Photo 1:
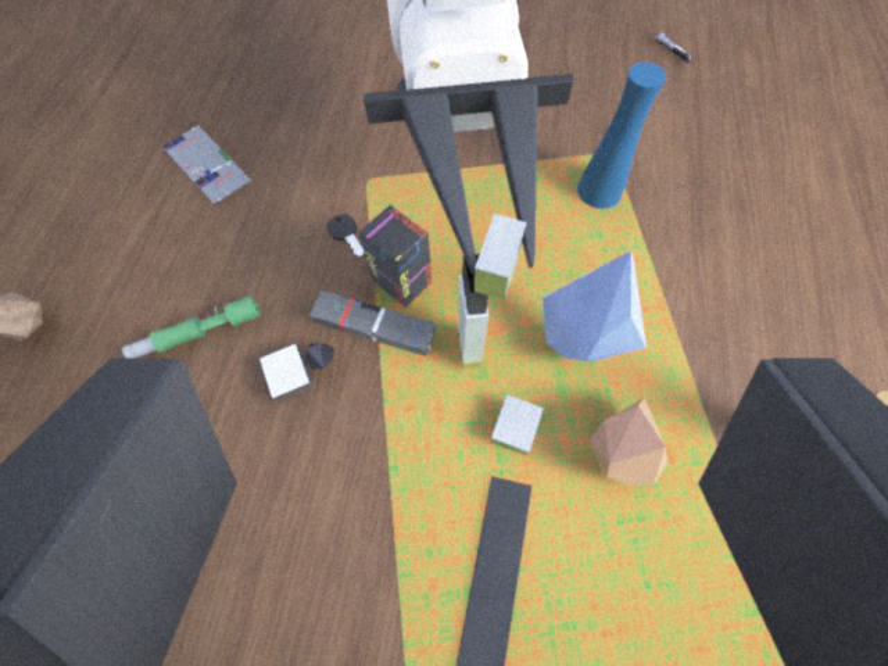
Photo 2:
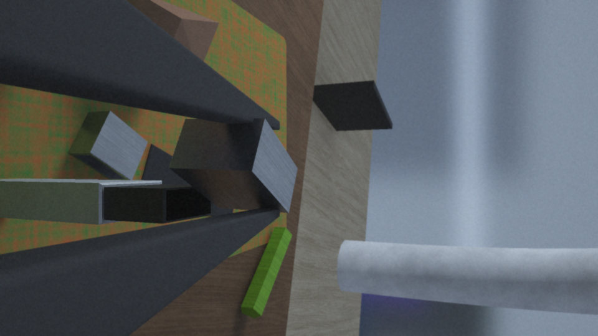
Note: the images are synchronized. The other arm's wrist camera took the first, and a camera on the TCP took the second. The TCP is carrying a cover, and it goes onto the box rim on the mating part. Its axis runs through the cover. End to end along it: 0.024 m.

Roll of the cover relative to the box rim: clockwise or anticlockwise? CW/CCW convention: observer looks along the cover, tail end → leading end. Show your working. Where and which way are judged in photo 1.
Across its leading end, its midline runs from (483,266) to (512,274)
Matched to the box rim, that would run from (482,272) to (512,268)
So it's rolled about 26° clockwise
Final answer: clockwise

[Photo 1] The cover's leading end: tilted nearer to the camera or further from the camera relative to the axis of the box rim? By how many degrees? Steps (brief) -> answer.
If it were straight, the cover would be seen about 32° from end-on
It's seen about 28° from end-on
Its tail end leans 32 - 28 = 4° nearer to the camera, so its leading end points further from the camera
Final answer: further, 4 degrees

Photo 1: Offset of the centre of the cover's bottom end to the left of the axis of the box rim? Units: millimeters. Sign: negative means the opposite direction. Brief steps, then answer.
Leading end at (497,270), box rim at (475,274)
Gap along the axis ≈ 3.4 mm
Pushed straight on, it lands at (497,274)
Its miss has a component of 21.5 px to the right
Scale that way ≈ 2.04 px/mm
Offset = 21.5 / 2.04 = 10.5 mm
Final answer: -10.5

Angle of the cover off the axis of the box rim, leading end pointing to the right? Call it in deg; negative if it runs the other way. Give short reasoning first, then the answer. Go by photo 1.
Leading end at (497,270)
20 mm back along its center line: (500,249)
If it were straight, that would be at (501,246)
The difference has a component of 0.7 px to the left
At about 2.25 px/mm, that's 0.7 / 2.25 = 0.3 mm
Its tail end leans asin(0.3 / 20) = 1° that way, so its leading end points to the right
Final answer: +1

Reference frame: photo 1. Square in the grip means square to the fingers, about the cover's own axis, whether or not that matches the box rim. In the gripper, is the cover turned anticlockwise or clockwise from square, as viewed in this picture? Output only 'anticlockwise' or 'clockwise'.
clockwise

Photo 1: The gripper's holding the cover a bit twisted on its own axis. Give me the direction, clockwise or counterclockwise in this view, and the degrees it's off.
Clockwise, 26°

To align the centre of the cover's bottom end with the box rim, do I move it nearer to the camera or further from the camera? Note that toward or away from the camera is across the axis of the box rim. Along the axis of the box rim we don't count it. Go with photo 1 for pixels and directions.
nearer

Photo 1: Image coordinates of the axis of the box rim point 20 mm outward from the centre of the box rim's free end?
(477,251)

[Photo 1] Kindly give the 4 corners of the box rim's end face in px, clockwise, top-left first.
(462,255), (481,253), (488,293), (469,295)

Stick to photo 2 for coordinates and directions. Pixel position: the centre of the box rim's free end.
(190,202)

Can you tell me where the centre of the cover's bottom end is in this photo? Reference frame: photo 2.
(202,166)

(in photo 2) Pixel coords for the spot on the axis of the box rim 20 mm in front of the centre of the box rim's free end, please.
(250,205)

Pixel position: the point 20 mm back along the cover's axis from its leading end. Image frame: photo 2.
(265,169)

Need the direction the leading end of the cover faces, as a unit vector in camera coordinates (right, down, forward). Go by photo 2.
[-0.94, -0.03, 0.33]

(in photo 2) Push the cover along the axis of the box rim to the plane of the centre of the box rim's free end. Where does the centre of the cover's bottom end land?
(193,166)

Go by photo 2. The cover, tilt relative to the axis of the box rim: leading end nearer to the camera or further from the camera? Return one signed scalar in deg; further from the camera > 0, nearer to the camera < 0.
-3

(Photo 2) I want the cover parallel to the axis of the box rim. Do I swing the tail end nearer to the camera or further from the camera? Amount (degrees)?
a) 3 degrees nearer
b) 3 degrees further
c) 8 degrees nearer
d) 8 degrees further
a
